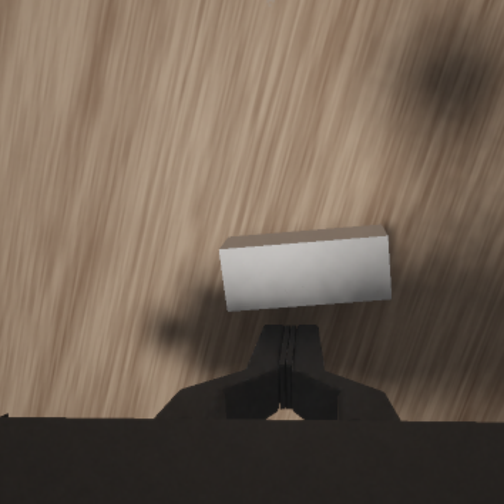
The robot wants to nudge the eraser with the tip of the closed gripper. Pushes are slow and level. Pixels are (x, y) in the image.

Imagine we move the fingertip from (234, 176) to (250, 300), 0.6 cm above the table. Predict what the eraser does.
It slides, and turns counterclockwise by about 45° (seen from above).
